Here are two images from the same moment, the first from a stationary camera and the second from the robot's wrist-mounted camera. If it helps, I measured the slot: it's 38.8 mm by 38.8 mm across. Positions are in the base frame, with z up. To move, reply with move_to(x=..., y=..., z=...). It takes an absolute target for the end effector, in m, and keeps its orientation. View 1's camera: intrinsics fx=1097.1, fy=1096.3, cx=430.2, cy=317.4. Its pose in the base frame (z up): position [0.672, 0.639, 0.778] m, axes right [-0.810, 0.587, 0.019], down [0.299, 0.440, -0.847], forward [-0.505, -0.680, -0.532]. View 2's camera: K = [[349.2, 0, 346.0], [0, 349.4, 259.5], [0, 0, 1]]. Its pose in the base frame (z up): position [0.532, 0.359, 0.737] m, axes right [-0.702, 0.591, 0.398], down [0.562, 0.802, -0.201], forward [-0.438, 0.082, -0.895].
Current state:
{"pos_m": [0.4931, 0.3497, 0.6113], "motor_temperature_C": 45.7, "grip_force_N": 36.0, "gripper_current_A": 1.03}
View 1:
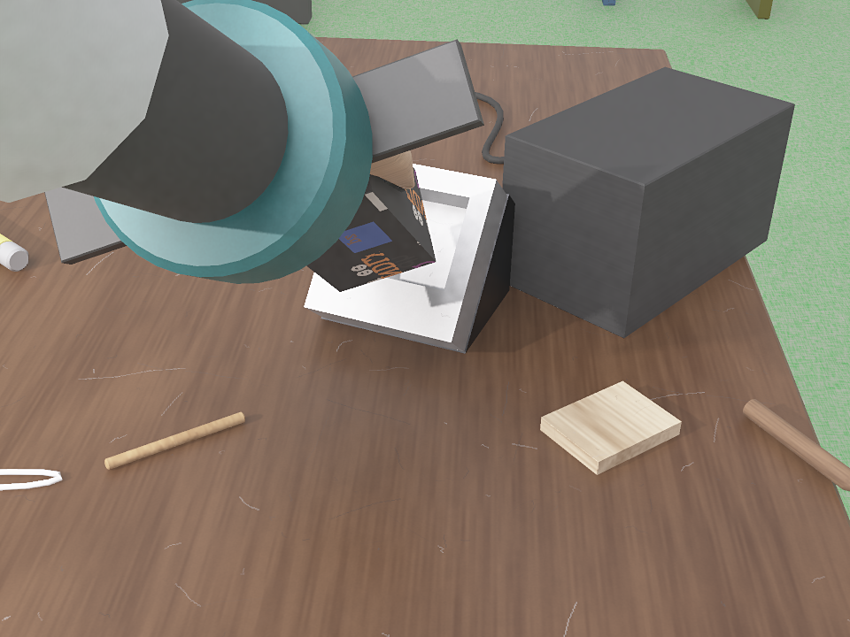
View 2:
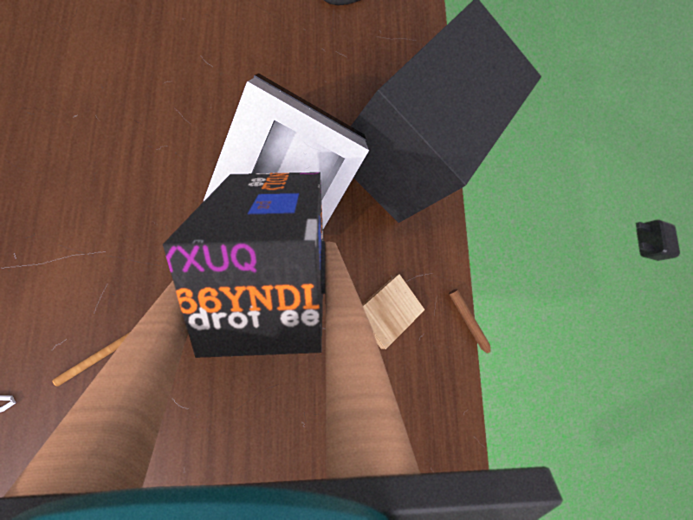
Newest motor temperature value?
45.7 C

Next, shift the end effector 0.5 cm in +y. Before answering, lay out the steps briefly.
Now at [0.4931, 0.3497, 0.6113]
Move by [0.0000, 0.0050, 0.0000]
x: 0.4931 + 0.0000 = 0.4931
y: 0.3497 + 0.0050 = 0.3547
z: 0.6113 + 0.0000 = 0.6113
Final answer: move_to(x=0.4931, y=0.3547, z=0.6113)
